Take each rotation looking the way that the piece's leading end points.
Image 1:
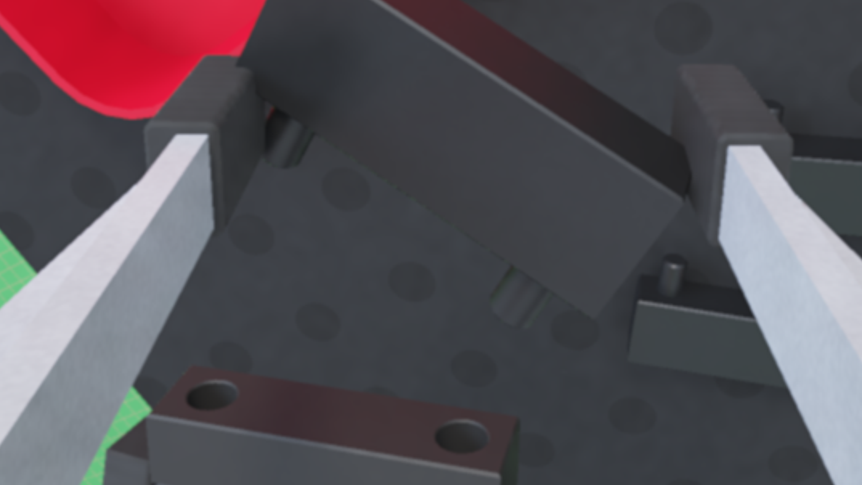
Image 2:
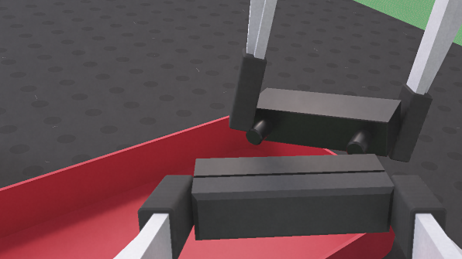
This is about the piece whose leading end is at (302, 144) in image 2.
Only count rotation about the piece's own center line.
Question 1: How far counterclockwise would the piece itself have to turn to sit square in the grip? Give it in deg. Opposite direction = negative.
+20

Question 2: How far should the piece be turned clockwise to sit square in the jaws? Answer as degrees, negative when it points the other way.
-20
